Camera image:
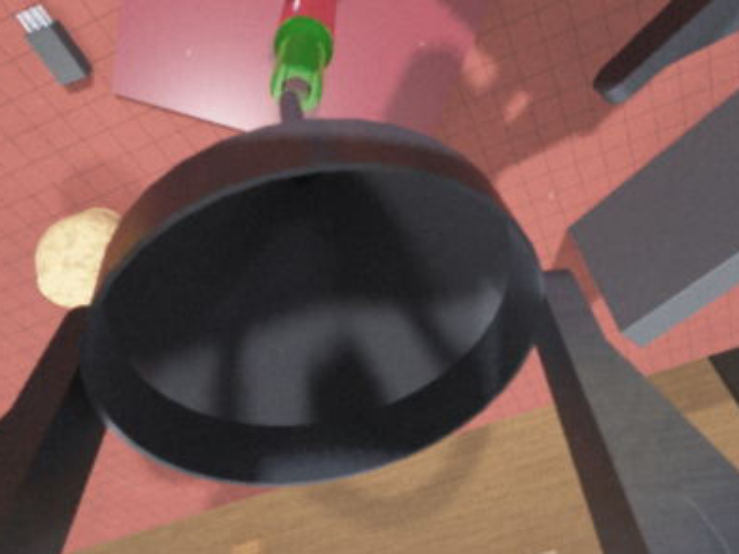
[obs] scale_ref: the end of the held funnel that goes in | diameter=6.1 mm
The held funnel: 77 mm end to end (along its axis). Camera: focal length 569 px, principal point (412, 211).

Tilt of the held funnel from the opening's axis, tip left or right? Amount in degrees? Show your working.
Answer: Tip at (289, 100)
50 mm back along its center line: (312, 228)
If it were straight, that would be at (263, 235)
The difference has a component of 47.0 px right
At about 6.28 px/mm, that's 47.0 / 6.28 = 7.5 mm
Its back end leans asin(7.5 / 50) = 9° that way, so its tip points left
Answer: 9 degrees left
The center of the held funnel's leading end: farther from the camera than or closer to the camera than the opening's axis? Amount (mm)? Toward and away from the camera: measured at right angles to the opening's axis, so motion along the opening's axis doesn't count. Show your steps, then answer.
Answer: Tip at (289, 100), opening at (296, 90)
Gap along the axis ≈ 14.7 mm
Pushed straight in, it lands at (294, 75)
Its miss has a component of 14.5 px closer to the camera
Scale that way ≈ 3.63 px/mm
Offset = 14.5 / 3.63 = 4.0 mm
Answer: 4.0 mm closer
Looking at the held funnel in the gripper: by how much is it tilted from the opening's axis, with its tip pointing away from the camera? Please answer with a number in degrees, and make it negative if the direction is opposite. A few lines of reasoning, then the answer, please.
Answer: Tip at (289, 100)
50 mm back along its center line: (312, 228)
If it were straight, that would be at (263, 235)
The difference has a component of 11.8 px closer to the camera
At about 4.82 px/mm, that's 11.8 / 4.82 = 2.4 mm
Its back end leans asin(2.4 / 50) = 3° that way, so its tip points farther from the camera
Answer: 3
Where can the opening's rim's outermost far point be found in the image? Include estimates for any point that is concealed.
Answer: (293, 103)
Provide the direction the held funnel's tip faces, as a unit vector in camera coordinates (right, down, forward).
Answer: [-0.24, -0.57, 0.78]
